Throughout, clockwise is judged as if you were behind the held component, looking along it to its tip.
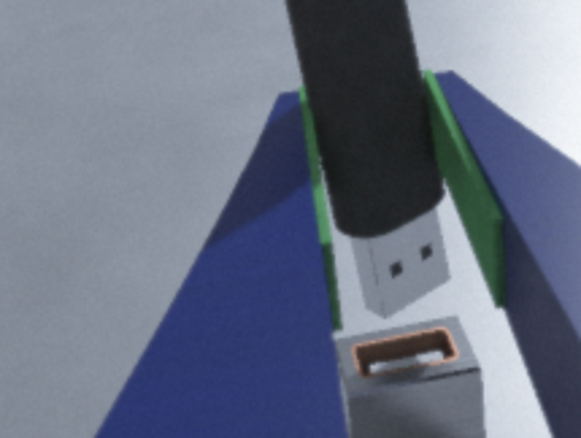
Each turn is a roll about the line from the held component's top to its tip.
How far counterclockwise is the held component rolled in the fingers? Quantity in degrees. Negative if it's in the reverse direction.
30

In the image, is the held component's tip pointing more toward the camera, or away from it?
away

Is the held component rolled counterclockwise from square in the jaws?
yes
